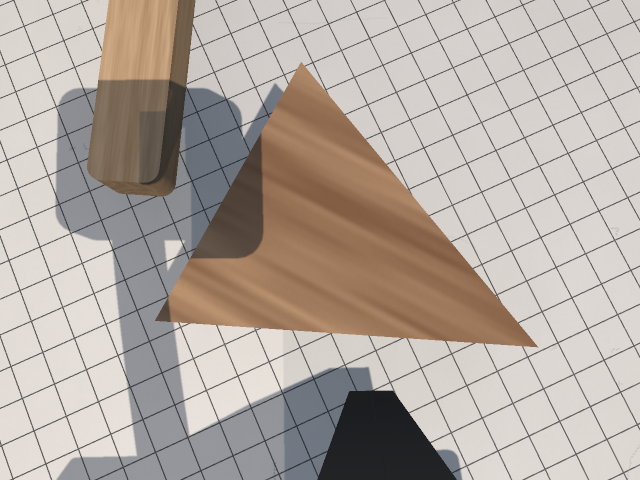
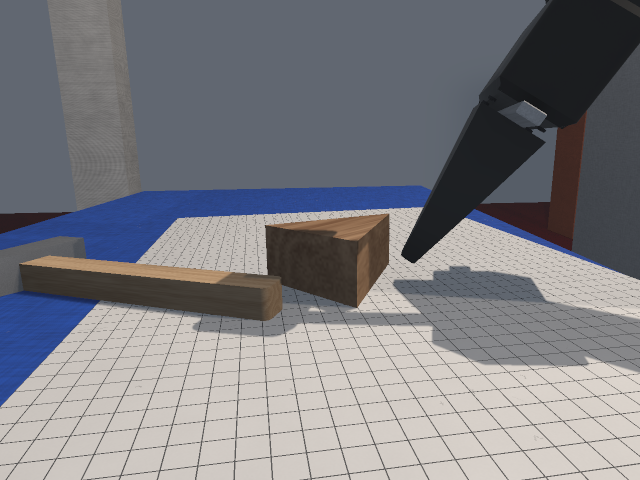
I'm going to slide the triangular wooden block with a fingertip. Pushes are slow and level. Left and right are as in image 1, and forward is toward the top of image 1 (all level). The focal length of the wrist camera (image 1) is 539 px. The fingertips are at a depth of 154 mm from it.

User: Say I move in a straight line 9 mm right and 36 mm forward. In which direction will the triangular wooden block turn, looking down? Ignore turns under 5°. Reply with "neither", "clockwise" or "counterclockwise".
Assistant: counterclockwise
